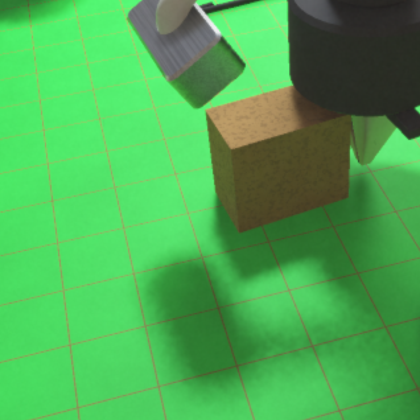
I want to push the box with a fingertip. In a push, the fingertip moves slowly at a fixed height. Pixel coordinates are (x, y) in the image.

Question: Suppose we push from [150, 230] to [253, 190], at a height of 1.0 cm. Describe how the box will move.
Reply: It slides along with almost no turn.
